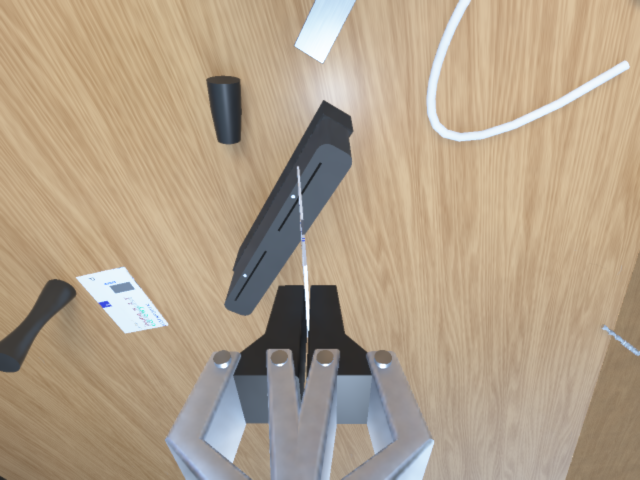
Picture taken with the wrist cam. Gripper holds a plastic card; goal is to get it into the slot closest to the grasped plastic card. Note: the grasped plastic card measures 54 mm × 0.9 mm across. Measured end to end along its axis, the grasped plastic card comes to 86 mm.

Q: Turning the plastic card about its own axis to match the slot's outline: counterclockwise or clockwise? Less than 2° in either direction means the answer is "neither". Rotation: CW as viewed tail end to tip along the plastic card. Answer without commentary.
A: clockwise

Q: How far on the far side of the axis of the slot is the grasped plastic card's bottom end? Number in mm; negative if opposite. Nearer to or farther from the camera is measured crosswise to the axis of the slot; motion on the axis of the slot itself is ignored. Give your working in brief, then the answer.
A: Tip at (300, 216), slot at (298, 198)
Gap along the axis ≈ 32.4 mm
Pushed straight in, it lands at (303, 186)
Its miss has a component of 13.0 px closer to the camera
Scale that way ≈ 1.47 px/mm
Offset = 13.0 / 1.47 = 8.8 mm
=> -8.8

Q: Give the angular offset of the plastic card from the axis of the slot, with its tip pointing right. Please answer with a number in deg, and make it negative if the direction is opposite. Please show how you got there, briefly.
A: Tip at (300, 216)
50 mm back along its center line: (304, 271)
If it were straight, that would be at (294, 281)
The difference has a component of 9.2 px right
At about 2.44 px/mm, that's 9.2 / 2.44 = 3.8 mm
Its tail end leans asin(3.8 / 50) = 4° that way, so its tip points left
=> -4

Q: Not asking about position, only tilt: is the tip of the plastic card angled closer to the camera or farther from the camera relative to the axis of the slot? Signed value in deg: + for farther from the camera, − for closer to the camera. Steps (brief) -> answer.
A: If it were straight, the plastic card would be seen about 33° from end-on
It's seen about 26° from end-on
Its tail end leans 33 - 26 = 7° closer to the camera, so its tip points farther from the camera
=> 7
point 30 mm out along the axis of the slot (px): (295, 226)
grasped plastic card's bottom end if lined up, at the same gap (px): (294, 229)
